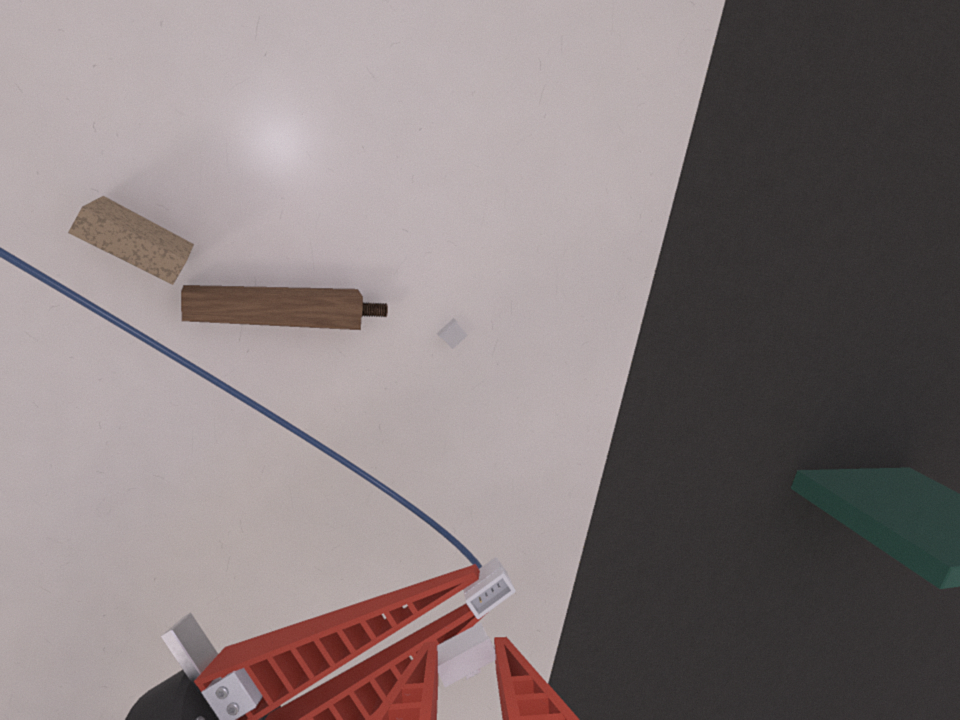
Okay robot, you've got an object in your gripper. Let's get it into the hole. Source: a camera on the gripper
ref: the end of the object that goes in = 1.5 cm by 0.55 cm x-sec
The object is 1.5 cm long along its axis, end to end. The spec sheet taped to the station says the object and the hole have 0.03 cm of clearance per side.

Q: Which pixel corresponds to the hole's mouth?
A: (490, 596)

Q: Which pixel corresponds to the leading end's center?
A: (462, 642)

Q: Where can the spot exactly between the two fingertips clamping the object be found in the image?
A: (466, 655)

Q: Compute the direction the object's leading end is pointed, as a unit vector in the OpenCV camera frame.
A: [-0.12, 0.09, 0.99]

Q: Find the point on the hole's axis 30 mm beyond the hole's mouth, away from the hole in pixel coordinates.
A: (500, 626)

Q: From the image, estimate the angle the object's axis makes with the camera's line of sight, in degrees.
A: 20 deg

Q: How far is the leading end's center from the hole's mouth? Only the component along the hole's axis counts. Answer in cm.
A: 5.6 cm

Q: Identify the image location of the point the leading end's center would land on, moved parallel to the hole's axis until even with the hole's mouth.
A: (452, 582)

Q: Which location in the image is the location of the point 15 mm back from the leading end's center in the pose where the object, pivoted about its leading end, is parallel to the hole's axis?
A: (466, 665)

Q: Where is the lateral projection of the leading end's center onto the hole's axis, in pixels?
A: (511, 659)

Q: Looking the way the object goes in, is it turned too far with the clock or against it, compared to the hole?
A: With it

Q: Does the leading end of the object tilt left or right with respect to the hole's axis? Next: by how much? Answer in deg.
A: Left, 2 deg

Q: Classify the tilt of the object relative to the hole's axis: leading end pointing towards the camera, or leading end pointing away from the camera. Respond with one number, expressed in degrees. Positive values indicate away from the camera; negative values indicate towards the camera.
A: 2

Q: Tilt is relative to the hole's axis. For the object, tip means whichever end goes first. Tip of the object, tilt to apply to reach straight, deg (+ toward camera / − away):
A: 2°

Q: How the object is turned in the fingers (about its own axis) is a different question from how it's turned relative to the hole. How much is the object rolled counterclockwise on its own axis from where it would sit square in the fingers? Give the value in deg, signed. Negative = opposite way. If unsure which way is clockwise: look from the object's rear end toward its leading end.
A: 22

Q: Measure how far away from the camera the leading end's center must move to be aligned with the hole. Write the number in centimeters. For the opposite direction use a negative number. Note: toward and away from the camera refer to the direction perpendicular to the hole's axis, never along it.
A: 0.9

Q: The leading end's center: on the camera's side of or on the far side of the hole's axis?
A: Camera's side

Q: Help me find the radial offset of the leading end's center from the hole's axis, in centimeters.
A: 1.6 cm
